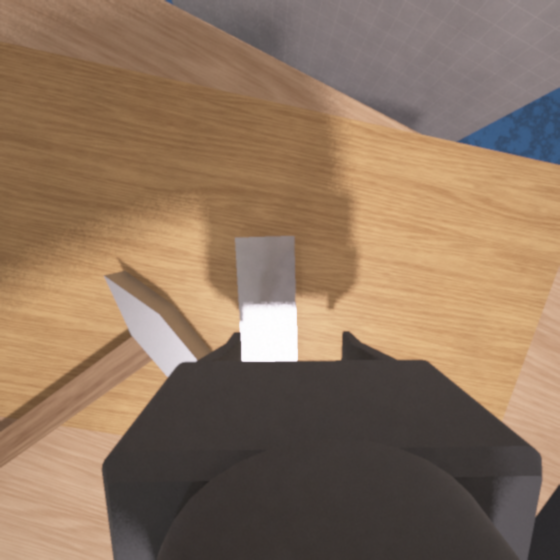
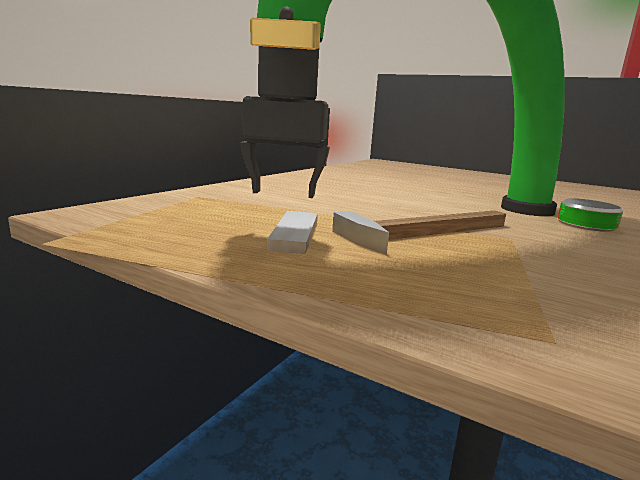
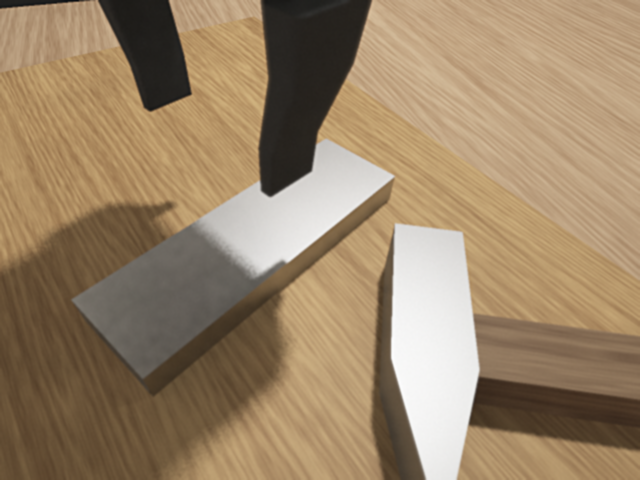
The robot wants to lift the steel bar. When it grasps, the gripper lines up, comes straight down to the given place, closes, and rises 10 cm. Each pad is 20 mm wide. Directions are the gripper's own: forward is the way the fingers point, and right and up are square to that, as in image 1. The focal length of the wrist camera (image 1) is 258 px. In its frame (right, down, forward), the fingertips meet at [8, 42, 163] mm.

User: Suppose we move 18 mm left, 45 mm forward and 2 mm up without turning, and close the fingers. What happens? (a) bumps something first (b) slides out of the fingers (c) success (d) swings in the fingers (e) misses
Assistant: c

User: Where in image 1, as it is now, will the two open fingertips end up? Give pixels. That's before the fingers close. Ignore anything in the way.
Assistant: [226, 321] and [305, 320]

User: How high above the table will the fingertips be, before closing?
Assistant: 6 mm

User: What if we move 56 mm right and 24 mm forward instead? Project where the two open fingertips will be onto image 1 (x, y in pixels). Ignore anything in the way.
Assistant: [323, 332] and [409, 331]

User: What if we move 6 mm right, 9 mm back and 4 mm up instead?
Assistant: [250, 346] and [356, 346]
